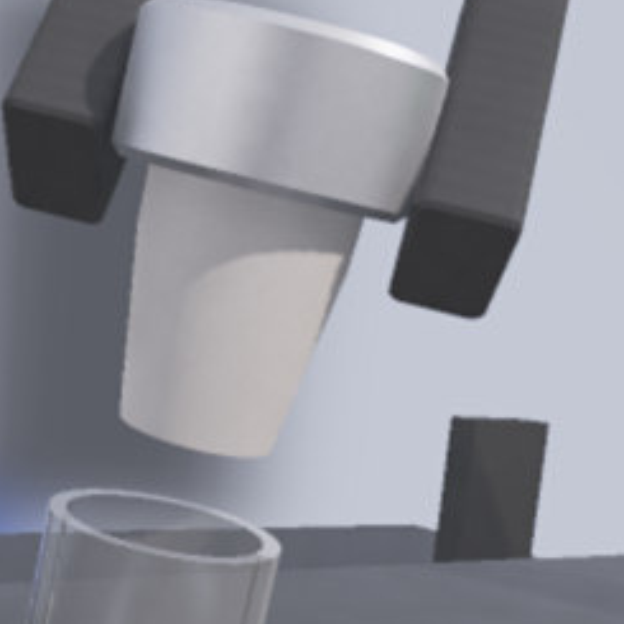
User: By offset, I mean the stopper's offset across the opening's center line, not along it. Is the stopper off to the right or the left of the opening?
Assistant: It's off to the right.

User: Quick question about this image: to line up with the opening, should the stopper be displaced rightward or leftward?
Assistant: It should be displaced leftward.

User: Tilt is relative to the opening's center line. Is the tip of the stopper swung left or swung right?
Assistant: It's swung left.

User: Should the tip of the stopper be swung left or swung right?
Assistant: It should be swung right.

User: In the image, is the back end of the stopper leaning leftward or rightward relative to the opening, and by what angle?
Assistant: Rightward, 2°

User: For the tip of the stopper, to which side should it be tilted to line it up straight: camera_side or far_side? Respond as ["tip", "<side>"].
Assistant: ["tip", "camera_side"]

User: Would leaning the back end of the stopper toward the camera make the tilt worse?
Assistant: Yes

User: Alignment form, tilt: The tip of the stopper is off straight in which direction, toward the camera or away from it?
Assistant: The tip is off straight by 3° away from the camera.

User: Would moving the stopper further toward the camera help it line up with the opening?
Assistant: No

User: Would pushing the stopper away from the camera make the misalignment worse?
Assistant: No
